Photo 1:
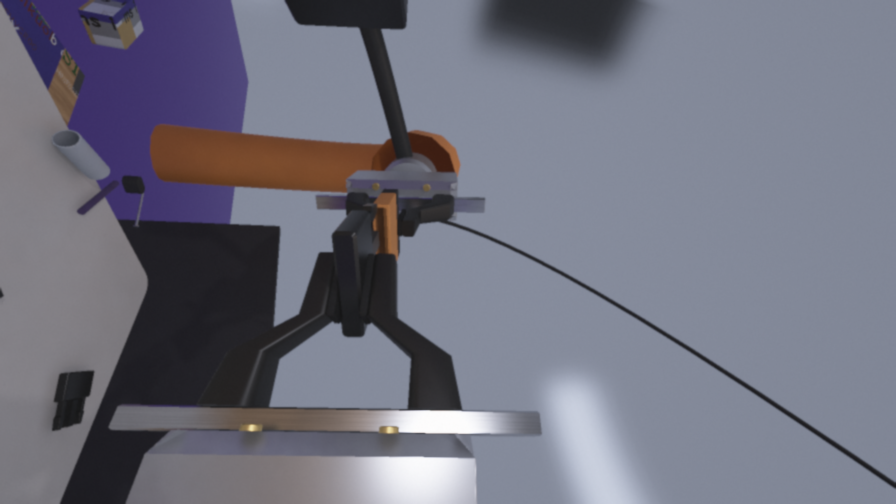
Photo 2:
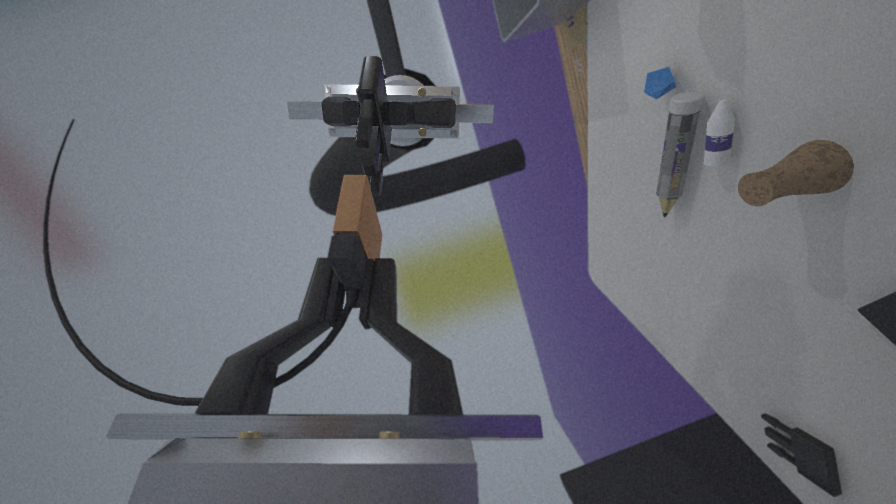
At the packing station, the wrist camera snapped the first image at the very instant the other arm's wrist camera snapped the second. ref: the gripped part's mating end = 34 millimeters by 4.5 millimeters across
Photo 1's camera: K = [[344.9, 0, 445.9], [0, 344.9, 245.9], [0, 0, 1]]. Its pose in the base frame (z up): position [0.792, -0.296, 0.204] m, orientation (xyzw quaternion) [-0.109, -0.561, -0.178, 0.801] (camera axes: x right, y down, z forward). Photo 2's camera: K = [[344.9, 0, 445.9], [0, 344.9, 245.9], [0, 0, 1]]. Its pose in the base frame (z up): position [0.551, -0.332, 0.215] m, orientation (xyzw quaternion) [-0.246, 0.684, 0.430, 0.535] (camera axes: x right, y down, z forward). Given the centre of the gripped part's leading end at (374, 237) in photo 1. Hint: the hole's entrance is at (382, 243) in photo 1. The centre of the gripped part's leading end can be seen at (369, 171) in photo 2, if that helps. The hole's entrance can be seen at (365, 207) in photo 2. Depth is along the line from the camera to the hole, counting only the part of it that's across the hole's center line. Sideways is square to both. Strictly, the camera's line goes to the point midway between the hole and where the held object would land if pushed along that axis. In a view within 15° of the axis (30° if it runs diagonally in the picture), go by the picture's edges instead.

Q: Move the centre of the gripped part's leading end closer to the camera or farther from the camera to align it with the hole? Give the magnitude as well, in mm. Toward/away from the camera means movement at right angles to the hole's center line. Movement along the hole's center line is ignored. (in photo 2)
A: 7.4 mm farther

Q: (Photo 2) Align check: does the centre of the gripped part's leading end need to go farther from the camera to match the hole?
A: yes
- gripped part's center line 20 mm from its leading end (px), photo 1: (364, 256)
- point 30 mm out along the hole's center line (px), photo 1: (369, 271)
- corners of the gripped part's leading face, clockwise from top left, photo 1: (366, 203), (377, 203), (381, 269), (370, 269)
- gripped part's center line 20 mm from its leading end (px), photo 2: (373, 135)
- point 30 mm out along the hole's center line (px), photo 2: (374, 151)
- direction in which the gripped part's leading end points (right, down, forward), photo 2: [0.01, 0.86, -0.51]
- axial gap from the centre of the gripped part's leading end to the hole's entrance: 11.9 mm
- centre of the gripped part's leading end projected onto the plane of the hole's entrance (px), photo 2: (365, 195)
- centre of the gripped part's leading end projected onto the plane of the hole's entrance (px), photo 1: (378, 228)

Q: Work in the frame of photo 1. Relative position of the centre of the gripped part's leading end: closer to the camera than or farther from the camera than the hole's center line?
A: closer

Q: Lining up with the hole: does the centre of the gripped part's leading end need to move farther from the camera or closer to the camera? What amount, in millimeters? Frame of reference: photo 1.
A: 6.0 mm farther
